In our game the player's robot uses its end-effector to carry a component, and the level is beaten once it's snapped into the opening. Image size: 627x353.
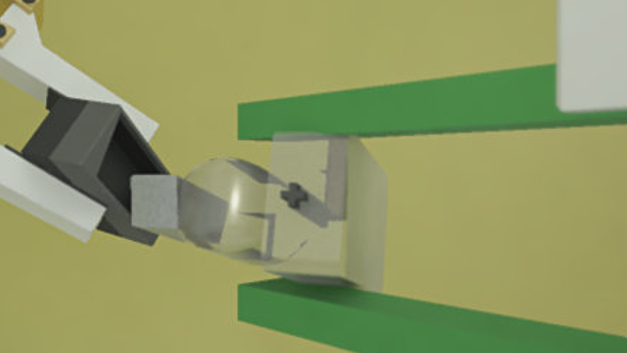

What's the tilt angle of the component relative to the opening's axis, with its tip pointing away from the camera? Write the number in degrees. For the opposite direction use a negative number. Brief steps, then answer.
If it were straight, the component would be seen about 52° from end-on
It's seen about 58° from end-on
Its tail end leans 58 - 52 = 6° away from the camera, so its tip points towards the camera
Answer: -6
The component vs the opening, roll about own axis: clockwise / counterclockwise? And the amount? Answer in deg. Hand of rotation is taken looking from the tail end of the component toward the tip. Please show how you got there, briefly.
Across its tip, its midline runs from (155, 233) to (161, 190)
Matched to the opening, that would run from (151, 230) to (164, 193)
So it's rolled about 21° counterclockwise
Answer: 21° counterclockwise
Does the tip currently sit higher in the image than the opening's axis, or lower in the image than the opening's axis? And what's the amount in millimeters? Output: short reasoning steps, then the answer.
Tip at (158, 211), opening at (138, 180)
Gap along the axis ≈ 9.6 mm
Pushed straight in, it lands at (132, 205)
Its miss has a component of 25.4 px down in the image
Scale that way ≈ 3.55 px/mm
Offset = 25.4 / 3.55 = 7.2 mm
Answer: 7.2 mm lower
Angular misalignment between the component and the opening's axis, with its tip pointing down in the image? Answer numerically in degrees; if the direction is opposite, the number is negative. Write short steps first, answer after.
Tip at (158, 211)
50 mm back along its center line: (339, 218)
If it were straight, that would be at (326, 255)
The difference has a component of 40.1 px up in the image
At about 4.32 px/mm, that's 40.1 / 4.32 = 9.3 mm
Its tail end leans asin(9.3 / 50) = 11° that way, so its tip points down in the image
Answer: +11
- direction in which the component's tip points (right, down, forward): [-0.89, 0.00, 0.46]
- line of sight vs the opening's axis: 49°
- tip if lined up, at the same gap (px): (164, 186)
